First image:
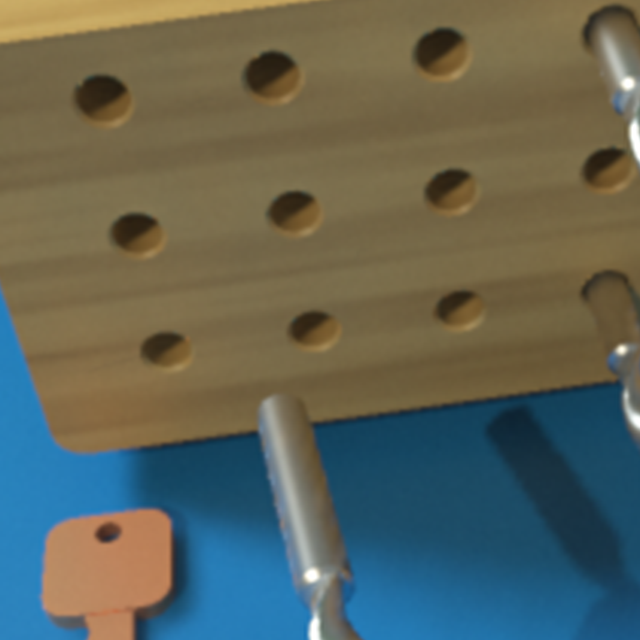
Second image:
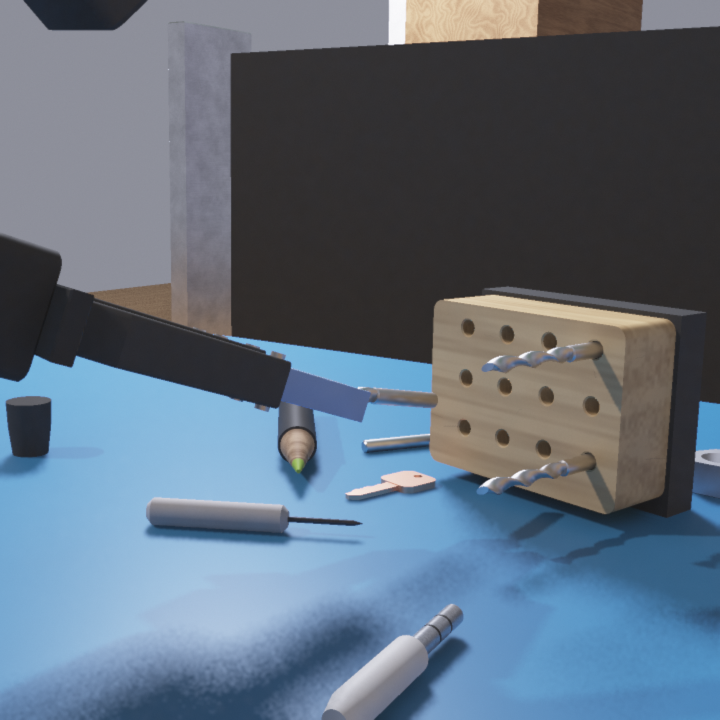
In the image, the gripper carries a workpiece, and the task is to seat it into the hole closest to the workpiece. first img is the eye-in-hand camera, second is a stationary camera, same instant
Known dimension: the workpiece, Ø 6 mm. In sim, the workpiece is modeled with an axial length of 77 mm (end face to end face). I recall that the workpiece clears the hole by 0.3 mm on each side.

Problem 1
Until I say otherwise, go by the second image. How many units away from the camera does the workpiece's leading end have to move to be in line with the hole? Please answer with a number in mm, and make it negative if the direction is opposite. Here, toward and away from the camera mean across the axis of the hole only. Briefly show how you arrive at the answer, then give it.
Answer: The second image: leading end at (432,400), hole at (504,386)
The first image: leading end at (281,412), hole at (295,214)
Let g be the gap along the axis, d the offset away from the second image's camera, and s the offset downward in the second image
s ≈ 0.2 mm
In the second image it looks 27.5 mm out along the axis: 0.67 g + 0.74 d = 27.5
In the first image it looks -4.3 mm across the axis (right is positive): -0.94 d + 0.33 s = -4.3
Solving: g = 35.9 mm, d = 4.6 mm
Final answer: -4.6
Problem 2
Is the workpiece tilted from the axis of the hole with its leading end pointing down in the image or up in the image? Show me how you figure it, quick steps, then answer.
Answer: Leading end at (432,400)
30 mm back along its center line: (381,396)
If it were straight, that would be at (373,411)
The difference has a component of 13.3 px up in the image
At about 2.78 px/mm, that's 13.3 / 2.78 = 4.8 mm
Its rear end leans asin(4.8 / 30) = 9° that way, so its leading end points down in the image
Final answer: Down
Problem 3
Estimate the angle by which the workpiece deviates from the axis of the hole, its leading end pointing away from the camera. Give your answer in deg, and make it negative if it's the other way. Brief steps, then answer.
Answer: Leading end at (432,400)
30 mm back along its center line: (381,396)
If it were straight, that would be at (373,411)
The difference has a component of 8.2 px toward the camera
At about 1.82 px/mm, that's 8.2 / 1.82 = 4.5 mm
Its rear end leans asin(4.5 / 30) = 9° that way, so its leading end points away from the camera
Final answer: 9
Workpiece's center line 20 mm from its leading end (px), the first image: (306,509)
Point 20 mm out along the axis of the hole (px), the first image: (306,311)
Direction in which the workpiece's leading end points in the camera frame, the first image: [-0.19, -0.54, 0.82]
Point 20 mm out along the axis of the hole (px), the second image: (469,393)
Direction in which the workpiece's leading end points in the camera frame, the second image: [0.67, 0.08, 0.74]
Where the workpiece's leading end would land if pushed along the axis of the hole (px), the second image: (496,388)
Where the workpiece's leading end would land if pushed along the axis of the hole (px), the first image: (264,228)
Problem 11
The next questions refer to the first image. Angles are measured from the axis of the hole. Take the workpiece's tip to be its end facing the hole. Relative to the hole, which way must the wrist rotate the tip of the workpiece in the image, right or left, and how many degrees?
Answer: Right, 5 degrees
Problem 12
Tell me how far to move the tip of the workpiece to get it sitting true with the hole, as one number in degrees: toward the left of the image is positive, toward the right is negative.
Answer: -5°
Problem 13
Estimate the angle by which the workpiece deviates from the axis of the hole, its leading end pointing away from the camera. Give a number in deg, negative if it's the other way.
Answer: 12
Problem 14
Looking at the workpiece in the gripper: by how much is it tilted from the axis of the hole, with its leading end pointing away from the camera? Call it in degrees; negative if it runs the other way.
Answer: 12
